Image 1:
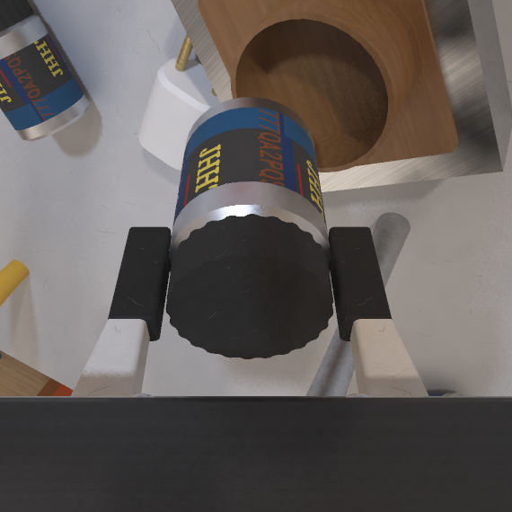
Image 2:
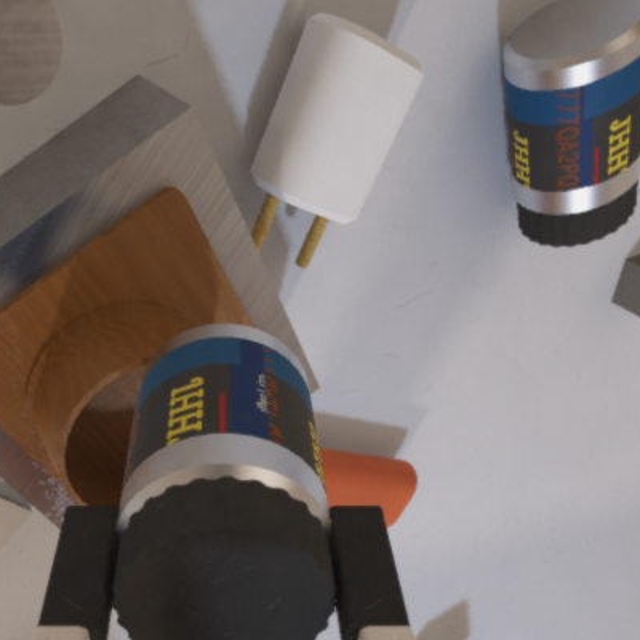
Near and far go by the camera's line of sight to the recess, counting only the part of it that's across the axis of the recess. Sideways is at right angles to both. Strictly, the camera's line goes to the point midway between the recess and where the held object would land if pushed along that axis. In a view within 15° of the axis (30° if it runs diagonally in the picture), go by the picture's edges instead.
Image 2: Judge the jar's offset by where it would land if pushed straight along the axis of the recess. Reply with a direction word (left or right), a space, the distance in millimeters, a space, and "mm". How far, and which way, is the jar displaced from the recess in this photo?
right 20 mm

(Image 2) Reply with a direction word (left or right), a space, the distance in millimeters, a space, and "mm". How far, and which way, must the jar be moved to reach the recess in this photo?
left 20 mm

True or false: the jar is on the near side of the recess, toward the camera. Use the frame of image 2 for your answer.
True

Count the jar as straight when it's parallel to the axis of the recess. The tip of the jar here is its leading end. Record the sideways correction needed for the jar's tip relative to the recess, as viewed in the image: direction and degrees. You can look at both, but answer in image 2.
Left, 22.3°

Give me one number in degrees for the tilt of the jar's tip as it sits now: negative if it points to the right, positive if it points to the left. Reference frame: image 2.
-22.3°

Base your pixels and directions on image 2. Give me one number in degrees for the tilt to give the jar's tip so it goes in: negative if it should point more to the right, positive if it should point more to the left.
+22.3°
